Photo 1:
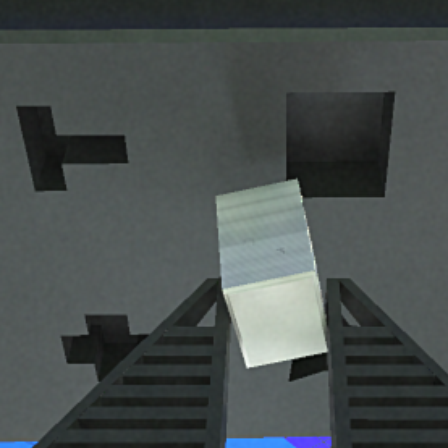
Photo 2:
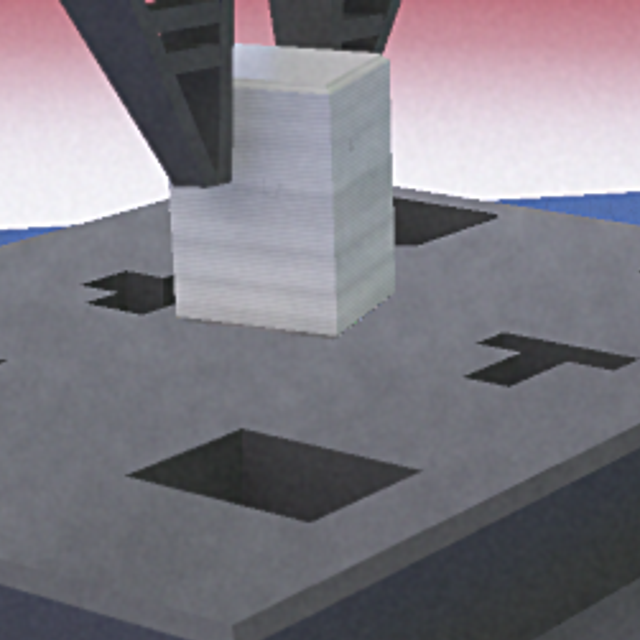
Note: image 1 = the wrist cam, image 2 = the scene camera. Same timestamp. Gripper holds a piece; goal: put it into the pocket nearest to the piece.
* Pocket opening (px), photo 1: x=338, y=147
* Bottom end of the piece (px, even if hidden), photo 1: x=266, y=224
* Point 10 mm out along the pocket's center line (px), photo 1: x=342, y=179
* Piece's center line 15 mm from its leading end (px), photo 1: x=274, y=282
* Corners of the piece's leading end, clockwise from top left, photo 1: x=220, y=196, x=293, y=180, x=308, y=251, x=241, y=265
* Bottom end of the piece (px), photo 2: x=287, y=311
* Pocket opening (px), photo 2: x=274, y=473
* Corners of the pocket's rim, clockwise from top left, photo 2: x=123, y=475, x=241, y=428, x=423, y=470, x=310, y=523
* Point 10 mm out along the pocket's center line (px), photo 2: x=274, y=372
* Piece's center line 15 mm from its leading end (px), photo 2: x=280, y=162
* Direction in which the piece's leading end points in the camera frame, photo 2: [0.04, 0.91, 0.42]
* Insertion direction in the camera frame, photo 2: [0.00, 0.93, 0.37]
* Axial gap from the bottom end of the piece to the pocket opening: 11.7 mm
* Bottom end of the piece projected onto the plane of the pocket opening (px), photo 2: x=286, y=424
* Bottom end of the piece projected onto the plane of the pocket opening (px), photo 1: x=265, y=185

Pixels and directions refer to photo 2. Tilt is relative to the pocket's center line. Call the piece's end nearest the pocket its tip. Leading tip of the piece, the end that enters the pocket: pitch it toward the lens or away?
Toward the lens

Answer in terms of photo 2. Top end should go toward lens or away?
away

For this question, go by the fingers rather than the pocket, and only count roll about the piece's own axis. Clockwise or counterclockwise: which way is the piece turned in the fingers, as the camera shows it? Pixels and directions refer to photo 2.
counterclockwise

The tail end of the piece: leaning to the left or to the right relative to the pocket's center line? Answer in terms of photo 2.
Left

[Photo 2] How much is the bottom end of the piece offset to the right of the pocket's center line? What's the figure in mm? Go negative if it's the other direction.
1.2

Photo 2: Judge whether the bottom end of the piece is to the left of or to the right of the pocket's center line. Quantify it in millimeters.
1.2 mm right

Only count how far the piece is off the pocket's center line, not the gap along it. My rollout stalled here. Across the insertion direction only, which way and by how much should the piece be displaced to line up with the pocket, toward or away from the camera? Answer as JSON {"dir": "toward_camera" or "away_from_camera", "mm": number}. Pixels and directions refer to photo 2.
{"dir": "toward_camera", "mm": 15.1}

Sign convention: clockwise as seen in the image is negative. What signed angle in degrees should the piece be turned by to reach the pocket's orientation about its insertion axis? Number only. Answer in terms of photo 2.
-11

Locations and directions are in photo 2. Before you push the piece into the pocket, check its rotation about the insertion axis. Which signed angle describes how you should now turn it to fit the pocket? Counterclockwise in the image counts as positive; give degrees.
-11°

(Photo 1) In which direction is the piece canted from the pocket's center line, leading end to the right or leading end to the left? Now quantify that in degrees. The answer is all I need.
4° left
